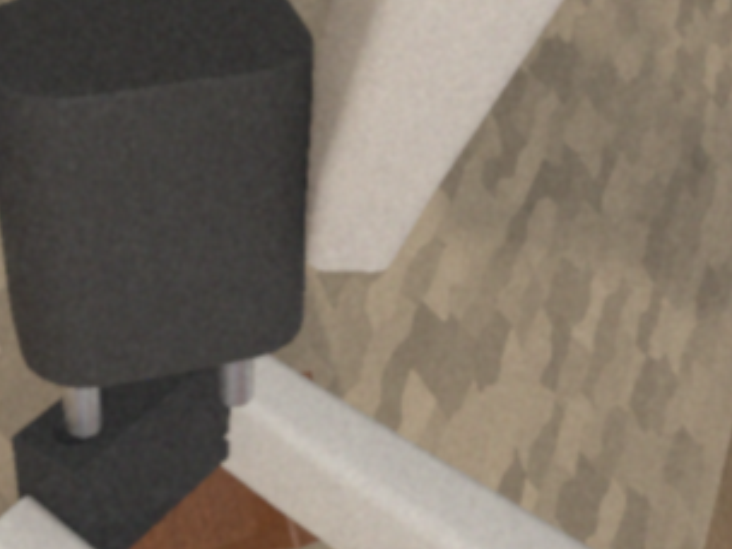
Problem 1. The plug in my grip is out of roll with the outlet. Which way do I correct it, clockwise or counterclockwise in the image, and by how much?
Counterclockwise, by 36°.
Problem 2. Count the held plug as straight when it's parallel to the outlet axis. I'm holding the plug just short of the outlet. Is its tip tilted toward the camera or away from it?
Toward the camera.
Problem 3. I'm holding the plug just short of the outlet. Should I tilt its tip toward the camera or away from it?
Away from the camera.
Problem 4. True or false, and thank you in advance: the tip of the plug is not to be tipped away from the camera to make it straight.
False
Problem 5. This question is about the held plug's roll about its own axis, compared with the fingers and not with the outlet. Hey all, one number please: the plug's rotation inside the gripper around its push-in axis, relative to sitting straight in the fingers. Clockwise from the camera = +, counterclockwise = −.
-16°
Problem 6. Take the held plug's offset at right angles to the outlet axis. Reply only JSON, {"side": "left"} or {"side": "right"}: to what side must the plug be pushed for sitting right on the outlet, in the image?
{"side": "left"}
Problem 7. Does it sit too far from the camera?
No.
